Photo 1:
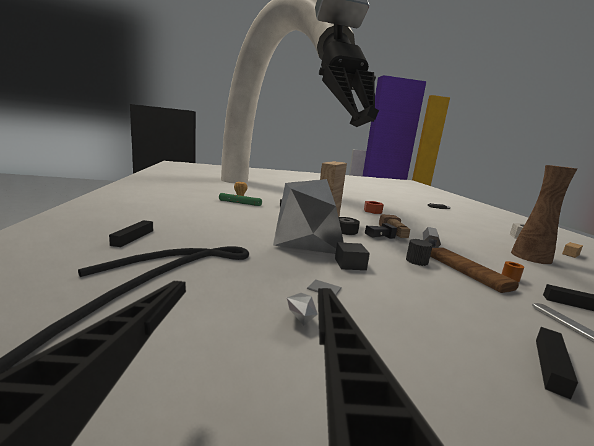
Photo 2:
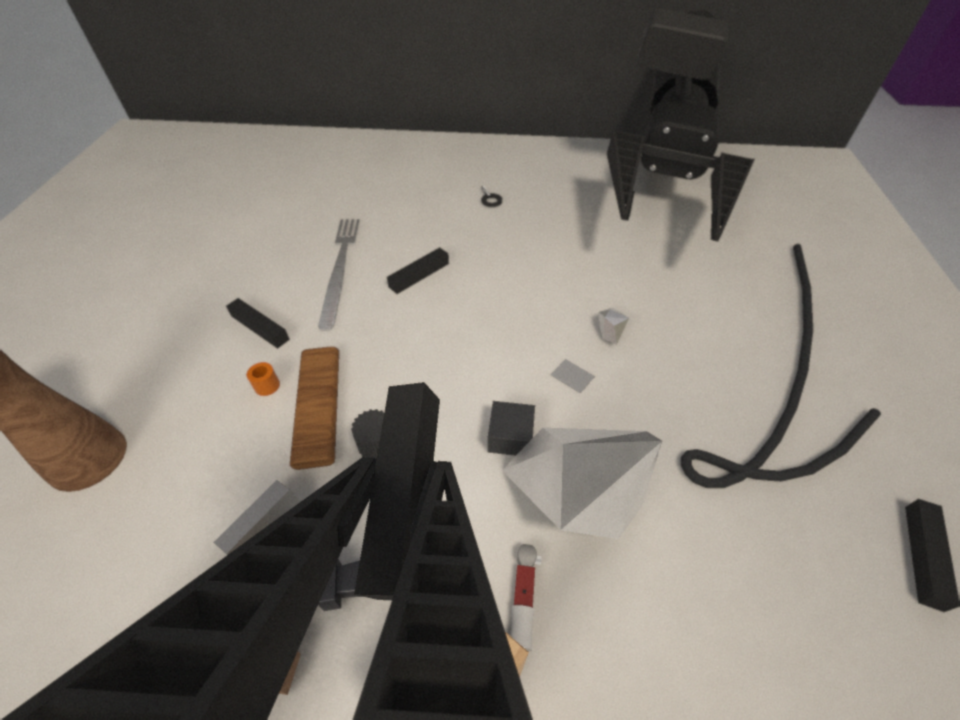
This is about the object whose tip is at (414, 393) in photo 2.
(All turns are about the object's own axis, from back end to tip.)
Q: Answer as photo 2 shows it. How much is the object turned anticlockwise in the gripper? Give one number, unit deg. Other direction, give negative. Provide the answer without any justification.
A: 18.6
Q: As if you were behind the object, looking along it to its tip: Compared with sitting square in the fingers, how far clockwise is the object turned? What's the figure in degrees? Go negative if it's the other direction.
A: -18.6
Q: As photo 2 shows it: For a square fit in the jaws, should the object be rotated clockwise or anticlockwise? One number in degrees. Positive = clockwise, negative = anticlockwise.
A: 18.6
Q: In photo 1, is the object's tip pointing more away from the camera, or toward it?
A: Toward
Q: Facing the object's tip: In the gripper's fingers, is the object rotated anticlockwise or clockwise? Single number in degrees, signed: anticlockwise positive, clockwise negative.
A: -18.6
